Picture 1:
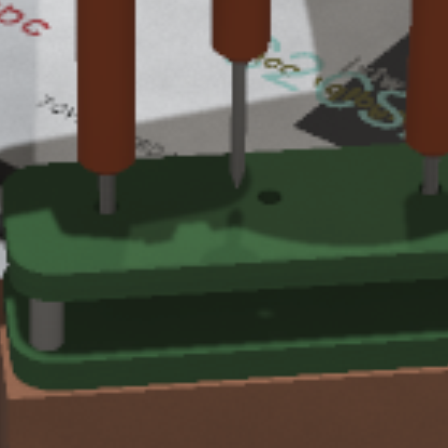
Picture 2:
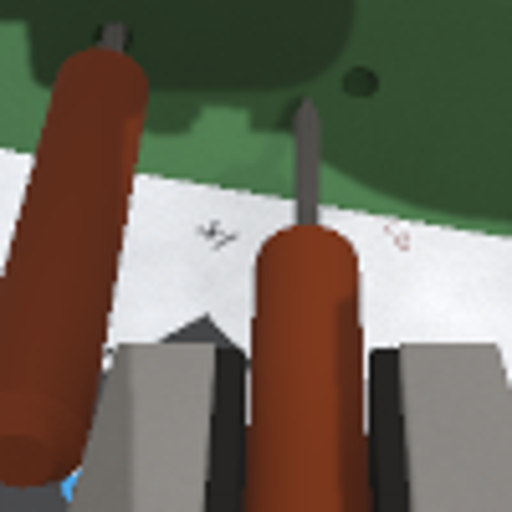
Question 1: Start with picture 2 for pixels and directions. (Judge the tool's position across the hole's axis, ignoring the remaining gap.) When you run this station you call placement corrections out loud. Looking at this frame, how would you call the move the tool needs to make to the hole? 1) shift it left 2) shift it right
2
